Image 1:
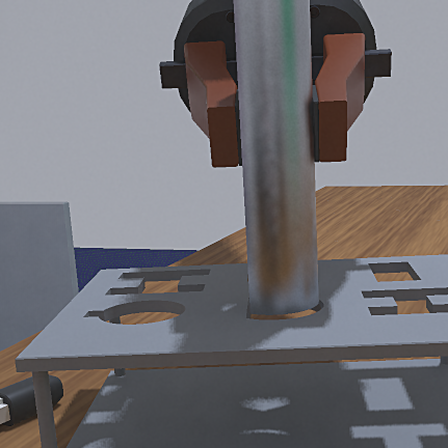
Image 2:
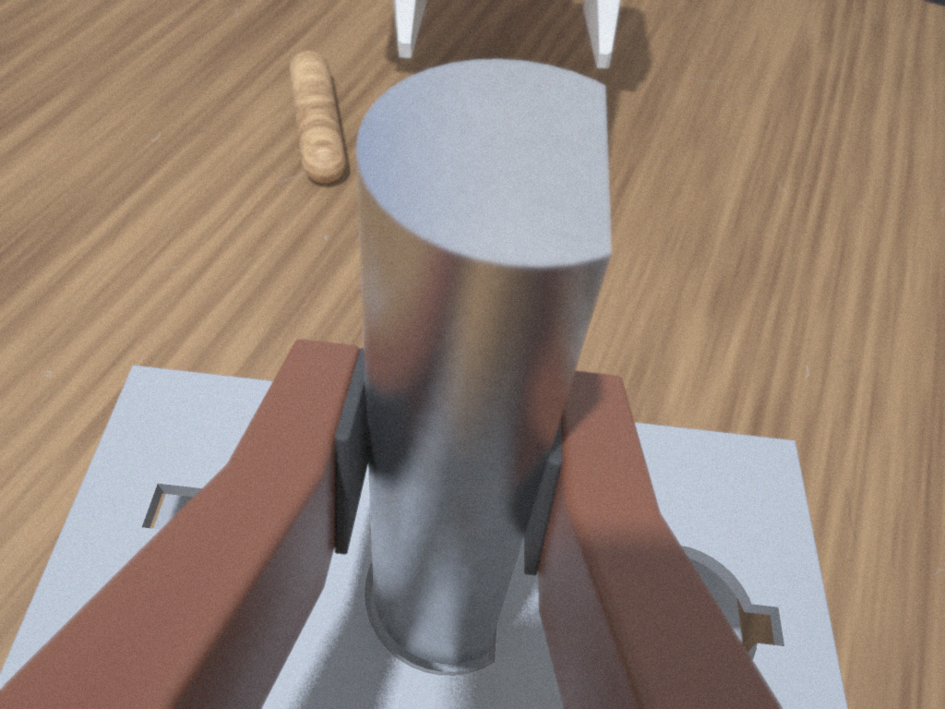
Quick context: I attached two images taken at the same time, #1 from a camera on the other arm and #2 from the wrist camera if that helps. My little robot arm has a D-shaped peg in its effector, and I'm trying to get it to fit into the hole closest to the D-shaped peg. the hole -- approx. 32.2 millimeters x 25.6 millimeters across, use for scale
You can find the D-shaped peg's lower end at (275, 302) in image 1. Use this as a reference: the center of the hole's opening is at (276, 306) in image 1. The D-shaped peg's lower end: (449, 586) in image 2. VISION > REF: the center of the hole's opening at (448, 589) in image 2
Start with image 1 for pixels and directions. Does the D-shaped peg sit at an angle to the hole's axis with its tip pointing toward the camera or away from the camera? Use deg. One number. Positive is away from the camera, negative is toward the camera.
0
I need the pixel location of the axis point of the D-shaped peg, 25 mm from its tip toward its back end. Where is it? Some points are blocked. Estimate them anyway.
(272, 234)
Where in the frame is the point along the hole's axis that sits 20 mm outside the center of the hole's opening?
(273, 252)
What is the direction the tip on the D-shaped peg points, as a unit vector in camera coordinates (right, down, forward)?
[0.05, 0.97, 0.25]
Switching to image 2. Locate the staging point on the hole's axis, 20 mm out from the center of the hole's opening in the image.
(454, 548)
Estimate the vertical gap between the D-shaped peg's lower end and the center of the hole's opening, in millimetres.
1.3 mm
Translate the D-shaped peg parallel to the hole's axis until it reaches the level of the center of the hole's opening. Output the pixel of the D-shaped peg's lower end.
(448, 588)
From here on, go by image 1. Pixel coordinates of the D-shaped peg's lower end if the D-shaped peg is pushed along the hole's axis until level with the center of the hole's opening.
(276, 306)
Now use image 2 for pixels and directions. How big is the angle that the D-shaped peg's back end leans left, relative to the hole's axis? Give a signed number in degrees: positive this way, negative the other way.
0
